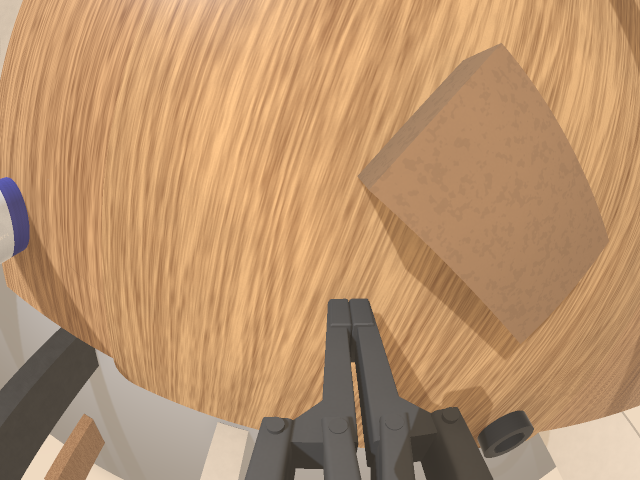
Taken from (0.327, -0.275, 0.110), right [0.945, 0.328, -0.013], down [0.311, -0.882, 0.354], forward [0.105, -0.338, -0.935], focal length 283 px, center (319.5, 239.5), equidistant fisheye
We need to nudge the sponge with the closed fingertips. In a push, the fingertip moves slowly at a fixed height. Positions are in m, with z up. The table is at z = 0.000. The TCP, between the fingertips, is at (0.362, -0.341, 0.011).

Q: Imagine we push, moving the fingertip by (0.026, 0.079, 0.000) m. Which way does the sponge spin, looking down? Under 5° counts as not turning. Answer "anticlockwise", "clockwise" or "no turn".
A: clockwise

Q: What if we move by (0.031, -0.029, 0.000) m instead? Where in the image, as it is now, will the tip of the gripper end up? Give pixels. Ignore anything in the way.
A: (383, 374)
